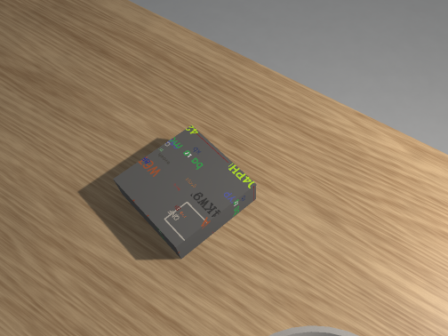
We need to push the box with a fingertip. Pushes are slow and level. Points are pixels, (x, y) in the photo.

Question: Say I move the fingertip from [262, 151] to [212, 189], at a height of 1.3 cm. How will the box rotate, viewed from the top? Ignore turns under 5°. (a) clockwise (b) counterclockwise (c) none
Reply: a
